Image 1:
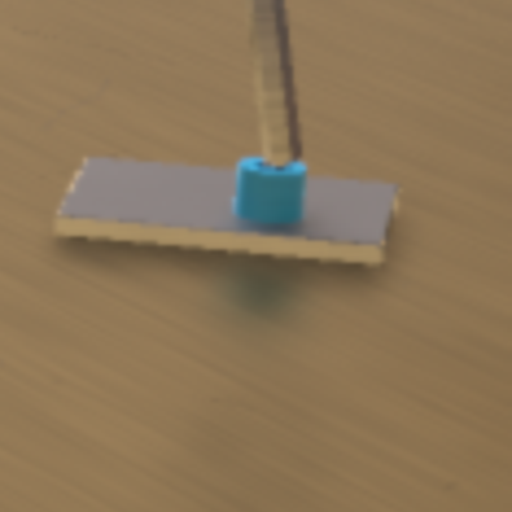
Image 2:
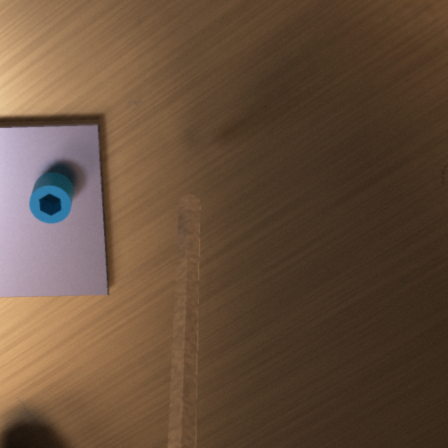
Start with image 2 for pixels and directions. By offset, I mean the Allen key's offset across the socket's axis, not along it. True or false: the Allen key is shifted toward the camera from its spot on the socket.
True
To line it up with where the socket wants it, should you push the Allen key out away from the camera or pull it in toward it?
Push out
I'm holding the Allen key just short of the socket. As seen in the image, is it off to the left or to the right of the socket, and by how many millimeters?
To the right, 25.6 mm
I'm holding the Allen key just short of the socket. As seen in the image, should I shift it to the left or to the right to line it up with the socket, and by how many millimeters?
To the left, 25.6 mm
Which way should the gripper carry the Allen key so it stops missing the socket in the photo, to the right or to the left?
It should carry it to the left.
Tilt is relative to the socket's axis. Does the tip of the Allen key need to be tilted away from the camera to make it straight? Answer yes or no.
yes
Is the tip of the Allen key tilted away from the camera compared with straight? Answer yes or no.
no
